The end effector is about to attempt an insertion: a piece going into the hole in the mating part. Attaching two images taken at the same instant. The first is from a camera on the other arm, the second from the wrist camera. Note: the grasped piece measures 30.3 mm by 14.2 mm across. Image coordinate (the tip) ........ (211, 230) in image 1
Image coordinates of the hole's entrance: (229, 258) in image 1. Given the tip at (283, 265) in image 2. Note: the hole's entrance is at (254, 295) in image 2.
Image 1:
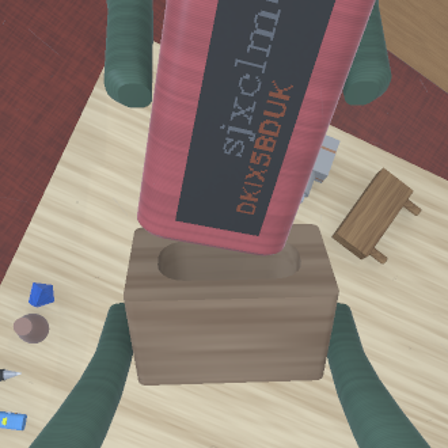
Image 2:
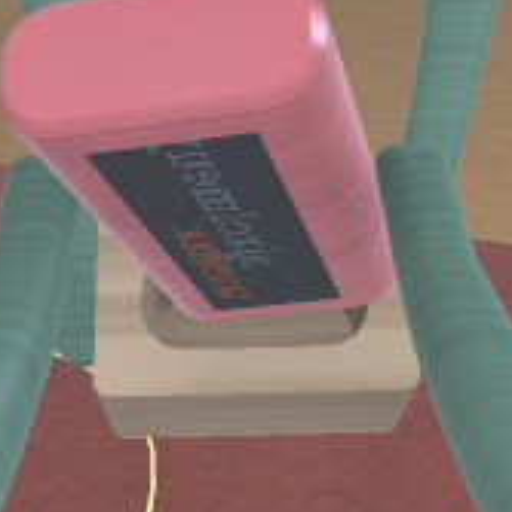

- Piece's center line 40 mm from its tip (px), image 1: (266, 11)
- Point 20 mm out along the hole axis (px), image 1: (229, 172)
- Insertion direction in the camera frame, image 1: [0.00, 0.74, 0.68]
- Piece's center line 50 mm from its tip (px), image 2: (175, 84)
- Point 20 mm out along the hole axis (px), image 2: (256, 241)
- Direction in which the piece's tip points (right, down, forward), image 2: [0.23, 0.40, 0.88]
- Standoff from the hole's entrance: 8.0 mm
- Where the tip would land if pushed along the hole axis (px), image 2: (281, 285)
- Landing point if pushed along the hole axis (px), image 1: (212, 263)

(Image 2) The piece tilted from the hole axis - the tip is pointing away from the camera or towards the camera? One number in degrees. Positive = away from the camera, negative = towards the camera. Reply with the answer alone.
1

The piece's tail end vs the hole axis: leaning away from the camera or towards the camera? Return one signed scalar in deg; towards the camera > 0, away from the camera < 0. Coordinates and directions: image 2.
1

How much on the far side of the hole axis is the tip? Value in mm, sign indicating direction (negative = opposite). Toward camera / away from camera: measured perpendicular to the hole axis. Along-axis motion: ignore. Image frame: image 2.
1.7

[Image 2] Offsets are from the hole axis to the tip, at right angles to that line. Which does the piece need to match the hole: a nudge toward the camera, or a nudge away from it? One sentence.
It needs a nudge toward the camera.

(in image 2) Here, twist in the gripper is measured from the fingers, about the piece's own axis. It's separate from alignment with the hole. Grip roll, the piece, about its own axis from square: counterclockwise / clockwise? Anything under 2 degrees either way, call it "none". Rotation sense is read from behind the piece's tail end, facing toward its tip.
none

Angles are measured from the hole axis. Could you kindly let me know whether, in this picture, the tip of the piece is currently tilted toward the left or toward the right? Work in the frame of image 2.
The tip is tilted toward the right.

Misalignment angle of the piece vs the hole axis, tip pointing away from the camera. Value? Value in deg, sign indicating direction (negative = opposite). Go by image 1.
-1

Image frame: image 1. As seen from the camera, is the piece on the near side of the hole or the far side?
near

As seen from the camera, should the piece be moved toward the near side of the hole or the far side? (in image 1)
far
